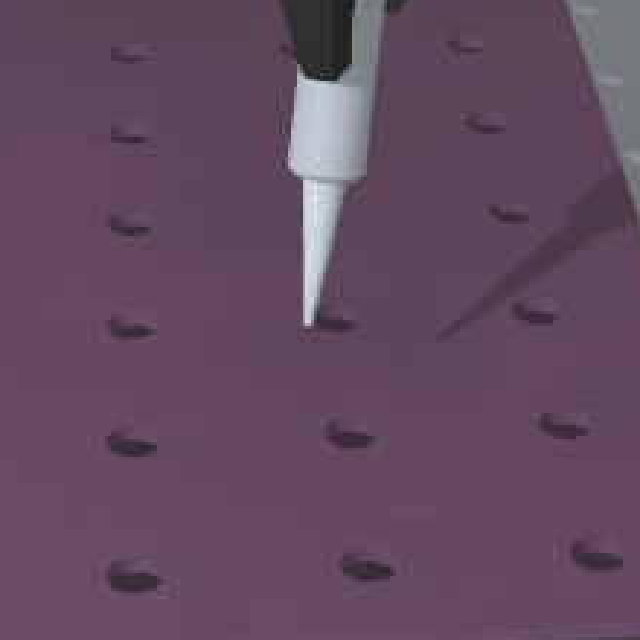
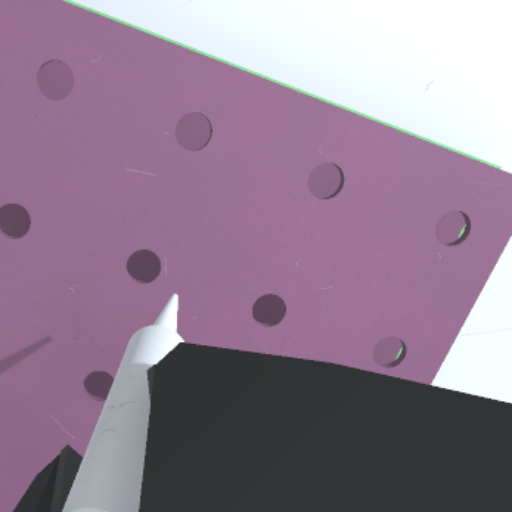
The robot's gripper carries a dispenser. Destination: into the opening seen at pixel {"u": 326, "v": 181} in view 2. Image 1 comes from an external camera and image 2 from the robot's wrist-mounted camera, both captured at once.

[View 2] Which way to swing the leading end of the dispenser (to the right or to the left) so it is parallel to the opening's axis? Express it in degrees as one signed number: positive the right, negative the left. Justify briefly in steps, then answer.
Leading end at [174, 296]
50 mm back along its center line: [123, 458]
If it were straight, that would be at [205, 395]
The difference has a component of 79.0 px to the left
At about 7.65 px/mm, that's 79.0 / 7.65 = 10.3 mm
Its back end leans asin(10.3 / 50) = 12° that way, so its leading end points to the right
So: -12

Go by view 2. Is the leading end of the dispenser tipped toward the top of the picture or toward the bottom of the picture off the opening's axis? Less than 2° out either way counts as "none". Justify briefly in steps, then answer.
Leading end at [174, 296]
50 mm back along its center line: [123, 458]
If it were straight, that would be at [205, 395]
The difference has a component of 70.0 px toward the bottom of the picture
At about 6.95 px/mm, that's 70.0 / 6.95 = 10.1 mm
Its back end leans asin(10.1 / 50) = 12° that way, so its leading end points toward the top of the picture
So: Up

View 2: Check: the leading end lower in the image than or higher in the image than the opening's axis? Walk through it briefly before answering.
Leading end at [174, 296], opening at [326, 181]
Gap along the axis ≈ 17.6 mm
Pushed straight in, it lands at [168, 276]
Its miss has a component of 95.5 px toward the bottom of the picture
Scale that way ≈ 4.7 px/mm
Offset = 95.5 / 4.7 = 20.3 mm
So: Lower

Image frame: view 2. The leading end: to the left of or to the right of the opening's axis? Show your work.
Leading end at [174, 296], opening at [326, 181]
Gap along the axis ≈ 17.6 mm
Pushed straight in, it lands at [168, 276]
Its miss has a component of 151.3 px to the left
Scale that way ≈ 4.68 px/mm
Offset = 151.3 / 4.68 = 32.3 mm
So: Left
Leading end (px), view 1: [308, 324]
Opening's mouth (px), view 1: [135, 574]
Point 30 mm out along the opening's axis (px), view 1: [125, 376]
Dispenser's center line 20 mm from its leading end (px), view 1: [324, 179]
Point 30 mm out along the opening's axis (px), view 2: [376, 198]
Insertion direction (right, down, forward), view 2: [0.01, -0.33, 0.94]
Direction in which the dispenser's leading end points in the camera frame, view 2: [0.21, -0.51, 0.84]
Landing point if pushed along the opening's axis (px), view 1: [308, 433]

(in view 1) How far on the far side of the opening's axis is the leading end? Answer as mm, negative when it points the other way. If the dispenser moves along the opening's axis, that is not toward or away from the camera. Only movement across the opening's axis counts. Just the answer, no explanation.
30.3

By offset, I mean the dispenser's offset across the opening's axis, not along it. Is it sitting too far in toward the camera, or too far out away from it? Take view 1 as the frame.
Too far out away from it
